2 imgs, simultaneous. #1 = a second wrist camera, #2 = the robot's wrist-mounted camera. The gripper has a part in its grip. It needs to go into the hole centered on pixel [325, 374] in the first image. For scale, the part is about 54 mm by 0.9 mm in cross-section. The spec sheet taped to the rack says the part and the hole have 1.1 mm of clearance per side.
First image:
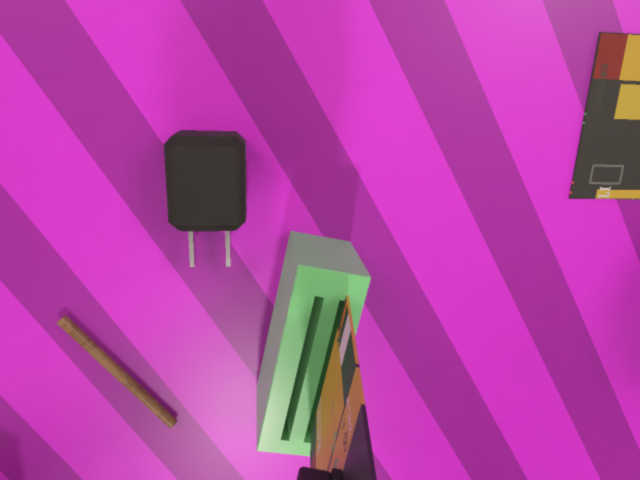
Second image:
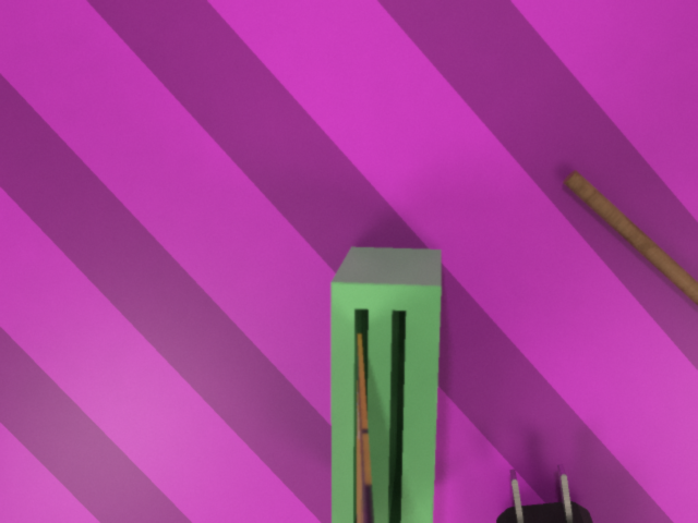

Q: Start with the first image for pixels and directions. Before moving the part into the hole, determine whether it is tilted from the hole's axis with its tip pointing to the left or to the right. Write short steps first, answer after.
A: Tip at (328, 368)
30 mm back along its center line: (330, 421)
If it were straight, that would be at (343, 425)
The difference has a component of 11.5 px to the left
At about 3.57 px/mm, that's 11.5 / 3.57 = 3.2 mm
Its tail end leans asin(3.2 / 30) = 6° that way, so its tip points to the right
So: right

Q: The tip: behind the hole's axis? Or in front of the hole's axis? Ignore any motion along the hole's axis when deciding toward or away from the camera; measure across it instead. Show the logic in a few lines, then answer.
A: The first image: tip at (328, 368), hole at (325, 374)
The second image: tip at (358, 444), hole at (360, 424)
Let g be the gap along the axis, d the offset away from the first image's camera, and s the offset to the right in the first image
s ≈ 1.8 mm
In the first image it looks -1.8 mm out along the axis: 0.55 g + 0.84 d - 0.01 s = -1.8
In the second image it looks 4.3 mm out along the axis: 0.44 g - 0.72 d + 0.54 s = 4.3
Solving: g = 2.0 mm, d = -3.4 mm
So: in front

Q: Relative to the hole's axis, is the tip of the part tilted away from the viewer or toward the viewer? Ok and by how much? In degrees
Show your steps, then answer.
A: If it were straight, the part would be seen about 33° from end-on
It's seen about 29° from end-on
Its tail end leans 33 - 29 = 4° toward the viewer, so its tip points away from the viewer
So: 4° away

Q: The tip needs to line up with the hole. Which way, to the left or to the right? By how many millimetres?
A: 1.8 mm left

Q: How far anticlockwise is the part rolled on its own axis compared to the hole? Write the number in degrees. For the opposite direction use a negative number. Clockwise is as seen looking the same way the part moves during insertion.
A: 0

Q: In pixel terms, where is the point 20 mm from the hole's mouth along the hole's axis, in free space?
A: (333, 410)

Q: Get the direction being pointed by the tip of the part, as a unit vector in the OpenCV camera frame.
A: [0.00, -0.25, 0.97]

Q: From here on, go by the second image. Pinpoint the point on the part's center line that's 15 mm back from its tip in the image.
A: (360, 478)

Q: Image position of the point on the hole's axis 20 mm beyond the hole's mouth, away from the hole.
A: (350, 467)

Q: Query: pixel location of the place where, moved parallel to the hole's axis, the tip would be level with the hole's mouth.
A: (359, 440)

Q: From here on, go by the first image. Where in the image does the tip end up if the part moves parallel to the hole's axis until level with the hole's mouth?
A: (328, 365)
